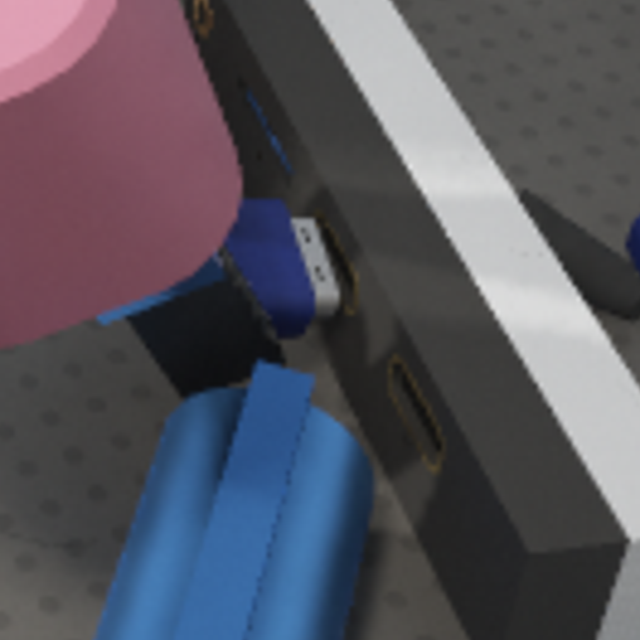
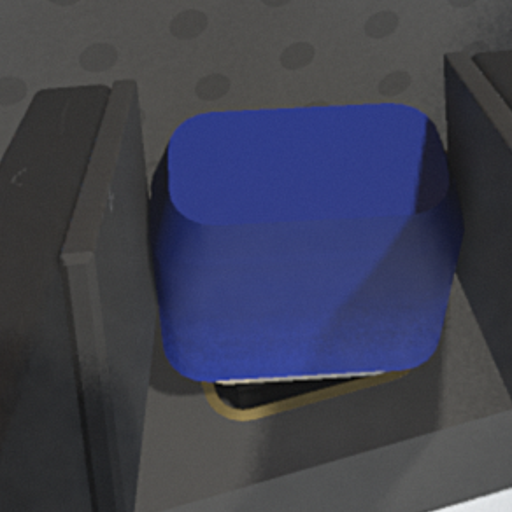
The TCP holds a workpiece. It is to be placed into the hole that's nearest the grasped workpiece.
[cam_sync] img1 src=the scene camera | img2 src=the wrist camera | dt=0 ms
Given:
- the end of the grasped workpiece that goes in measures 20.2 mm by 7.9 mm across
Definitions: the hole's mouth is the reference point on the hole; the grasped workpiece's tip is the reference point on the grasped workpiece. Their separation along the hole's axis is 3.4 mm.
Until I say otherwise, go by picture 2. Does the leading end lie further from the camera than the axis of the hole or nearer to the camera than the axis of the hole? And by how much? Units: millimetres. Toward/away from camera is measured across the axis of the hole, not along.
Nearer, 0.9 mm
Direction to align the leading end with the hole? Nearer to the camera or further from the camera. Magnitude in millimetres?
Further, 0.9 mm
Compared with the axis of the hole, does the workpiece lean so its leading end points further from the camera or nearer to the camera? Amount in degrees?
Further, 5 deg
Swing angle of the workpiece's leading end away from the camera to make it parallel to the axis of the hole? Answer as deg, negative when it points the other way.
-5
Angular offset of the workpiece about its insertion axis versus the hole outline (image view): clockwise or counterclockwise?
clockwise
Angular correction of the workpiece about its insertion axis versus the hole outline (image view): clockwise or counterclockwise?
counterclockwise
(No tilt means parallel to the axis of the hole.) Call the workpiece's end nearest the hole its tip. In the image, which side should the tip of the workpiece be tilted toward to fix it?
Right
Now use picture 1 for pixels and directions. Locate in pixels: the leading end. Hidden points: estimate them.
[320, 266]
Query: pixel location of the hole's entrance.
[334, 261]
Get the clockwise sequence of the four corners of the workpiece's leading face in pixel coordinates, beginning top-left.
[312, 211], [342, 299], [329, 322], [300, 234]
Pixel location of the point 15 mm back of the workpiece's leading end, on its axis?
[246, 268]
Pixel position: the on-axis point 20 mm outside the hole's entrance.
[235, 273]
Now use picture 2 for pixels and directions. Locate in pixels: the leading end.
[297, 344]
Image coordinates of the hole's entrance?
[308, 354]
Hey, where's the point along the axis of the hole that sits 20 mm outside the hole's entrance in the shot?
[303, 236]
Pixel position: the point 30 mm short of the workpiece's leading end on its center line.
[306, 168]
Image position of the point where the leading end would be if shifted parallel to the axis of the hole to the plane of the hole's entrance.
[298, 362]
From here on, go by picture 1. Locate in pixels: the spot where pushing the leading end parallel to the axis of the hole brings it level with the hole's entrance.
[337, 264]
